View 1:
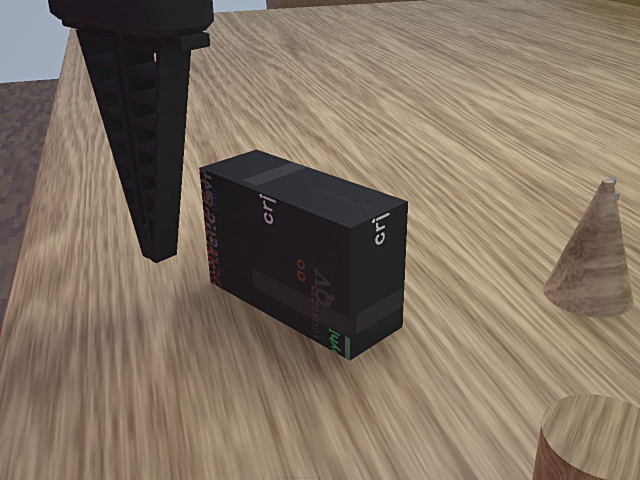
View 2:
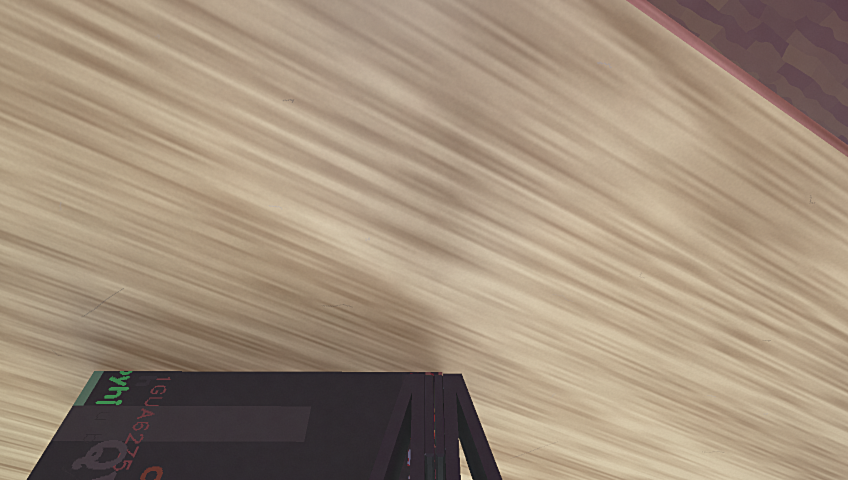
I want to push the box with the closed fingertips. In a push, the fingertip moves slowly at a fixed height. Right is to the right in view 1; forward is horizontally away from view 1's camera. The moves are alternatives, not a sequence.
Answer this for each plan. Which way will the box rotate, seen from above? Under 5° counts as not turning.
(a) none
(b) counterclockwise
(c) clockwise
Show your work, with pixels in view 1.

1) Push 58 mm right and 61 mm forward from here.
Center of mass: (299, 245)
Path: (159, 255) to (271, 208)
Looking along the push, its line passes 55 mm left of the center of mass.
Pushing on the left turns it clockwise.
Answer: c

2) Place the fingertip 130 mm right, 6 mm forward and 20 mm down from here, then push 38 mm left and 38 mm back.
Center of mass: (299, 245)
Path: (393, 278) to (328, 315)
Looking along the push, its line passes 35 mm left of the center of mass.
Pushing on the left turns it clockwise.
Answer: c

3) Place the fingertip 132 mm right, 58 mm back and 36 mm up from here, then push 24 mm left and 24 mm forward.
Center of mass: (299, 245)
Path: (416, 240) to (359, 218)
Looking along the push, its line passes 3 mm left of the center of mass.
That leaves almost no lever to turn it.
Answer: a

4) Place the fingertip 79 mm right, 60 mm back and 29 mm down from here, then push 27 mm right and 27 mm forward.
Center of mass: (299, 245)
Path: (302, 361) to (354, 329)
Looking along the push, its line passes 45 mm right of the center of mass.
Pushing on the right turns it counterclockwise.
Answer: b
